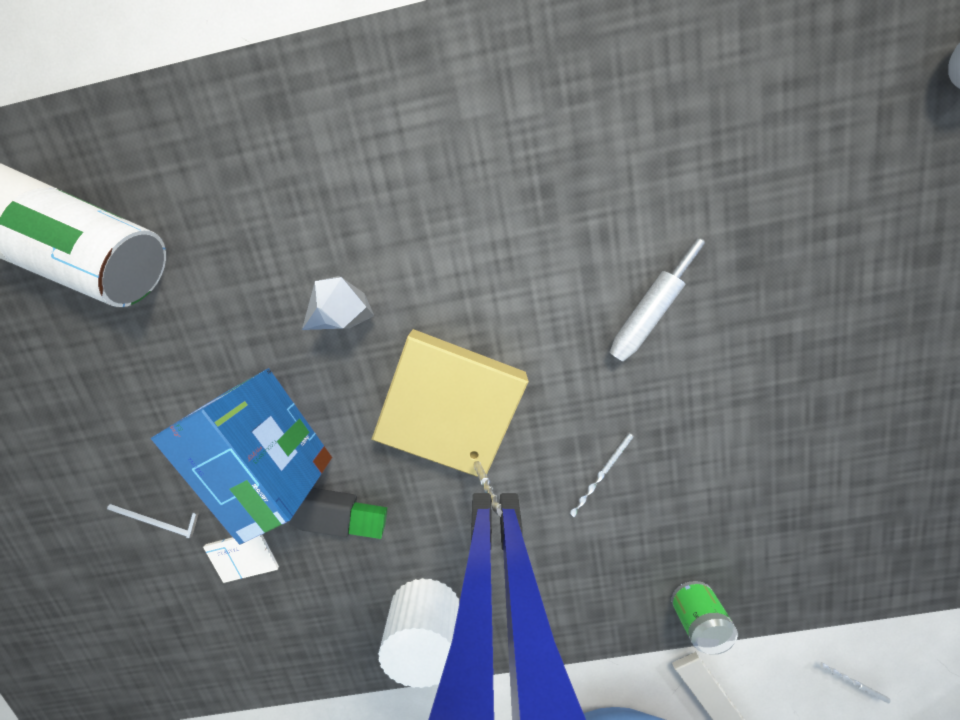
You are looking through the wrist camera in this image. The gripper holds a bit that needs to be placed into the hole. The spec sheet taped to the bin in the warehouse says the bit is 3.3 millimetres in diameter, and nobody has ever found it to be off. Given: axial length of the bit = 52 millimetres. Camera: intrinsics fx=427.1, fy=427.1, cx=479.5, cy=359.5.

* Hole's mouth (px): (474, 455)
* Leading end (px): (476, 464)
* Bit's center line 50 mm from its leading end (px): (498, 510)
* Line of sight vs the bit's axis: 19°
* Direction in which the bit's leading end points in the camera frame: [-0.15, -0.06, 0.99]
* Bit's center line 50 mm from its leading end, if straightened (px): (474, 543)
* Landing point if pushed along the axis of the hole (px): (477, 456)

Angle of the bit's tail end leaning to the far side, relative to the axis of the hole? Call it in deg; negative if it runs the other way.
-14

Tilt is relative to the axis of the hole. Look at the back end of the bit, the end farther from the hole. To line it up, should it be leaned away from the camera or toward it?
Away

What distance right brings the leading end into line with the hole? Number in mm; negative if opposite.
-1

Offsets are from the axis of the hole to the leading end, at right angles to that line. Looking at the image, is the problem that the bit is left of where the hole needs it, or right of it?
It's right of it.

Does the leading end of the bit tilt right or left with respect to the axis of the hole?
Left

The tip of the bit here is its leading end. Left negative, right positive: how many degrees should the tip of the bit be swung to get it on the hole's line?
9°
